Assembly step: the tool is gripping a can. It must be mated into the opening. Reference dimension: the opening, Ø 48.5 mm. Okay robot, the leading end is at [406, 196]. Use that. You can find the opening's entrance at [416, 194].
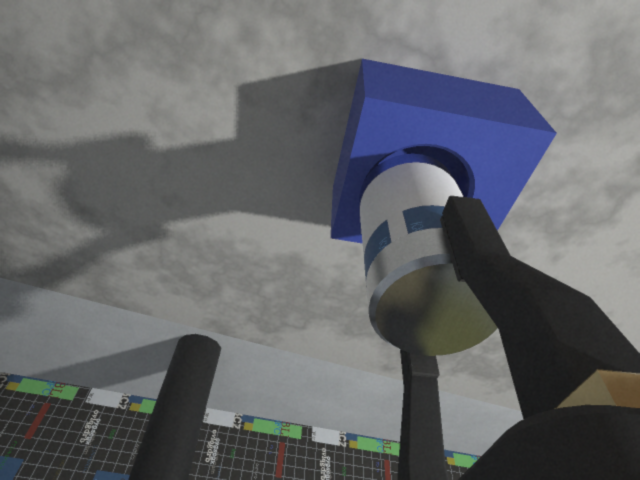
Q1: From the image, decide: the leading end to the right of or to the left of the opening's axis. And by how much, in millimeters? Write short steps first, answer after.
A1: Leading end at [406, 196], opening at [416, 194]
Gap along the axis ≈ 3.9 mm
Pushed straight in, it lands at [405, 191]
Its miss has a component of 10.8 px left
Scale that way ≈ 2.19 px/mm
Offset = 10.8 / 2.19 = 4.9 mm
Final answer: Left, 4.9 mm

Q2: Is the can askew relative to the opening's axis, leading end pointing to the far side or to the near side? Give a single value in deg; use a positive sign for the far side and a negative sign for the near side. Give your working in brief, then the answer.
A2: If it were straight, the can would be seen about 36° from end-on
It's seen about 30° from end-on
Its back end leans 36 - 30 = 6° to the near side, so its leading end points to the far side
Final answer: 6

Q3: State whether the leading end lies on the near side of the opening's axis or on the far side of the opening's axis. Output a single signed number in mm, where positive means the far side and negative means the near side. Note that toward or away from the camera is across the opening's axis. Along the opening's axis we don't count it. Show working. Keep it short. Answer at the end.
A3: Leading end at [406, 196], opening at [416, 194]
Gap along the axis ≈ 3.9 mm
Pushed straight in, it lands at [405, 191]
Its miss has a component of 5.4 px to the near side
Scale that way ≈ 1.74 px/mm
Offset = 5.4 / 1.74 = 3.1 mm
Final answer: -3.1
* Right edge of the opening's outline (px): [470, 182]
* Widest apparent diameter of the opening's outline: 107 px
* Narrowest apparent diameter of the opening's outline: 83 px
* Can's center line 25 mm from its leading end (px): [414, 225]
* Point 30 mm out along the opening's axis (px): [426, 236]
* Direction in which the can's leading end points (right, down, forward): [0.04, -0.57, 0.82]
